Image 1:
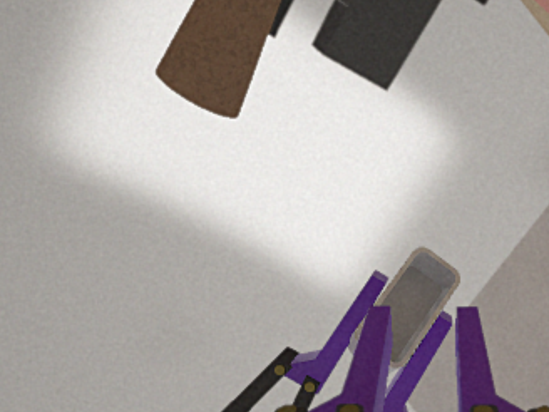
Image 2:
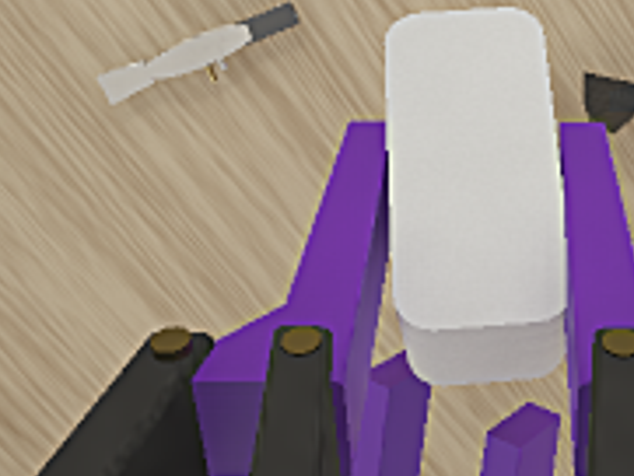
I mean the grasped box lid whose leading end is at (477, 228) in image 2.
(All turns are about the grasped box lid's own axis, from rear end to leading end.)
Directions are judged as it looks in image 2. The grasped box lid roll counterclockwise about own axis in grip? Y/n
Yes
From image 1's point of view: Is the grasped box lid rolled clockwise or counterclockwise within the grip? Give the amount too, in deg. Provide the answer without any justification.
5 degrees clockwise
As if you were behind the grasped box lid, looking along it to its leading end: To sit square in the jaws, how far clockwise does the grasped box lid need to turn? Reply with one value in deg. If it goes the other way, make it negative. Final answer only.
+5
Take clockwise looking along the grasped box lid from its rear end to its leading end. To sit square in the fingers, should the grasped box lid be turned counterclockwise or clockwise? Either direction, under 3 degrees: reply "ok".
Clockwise
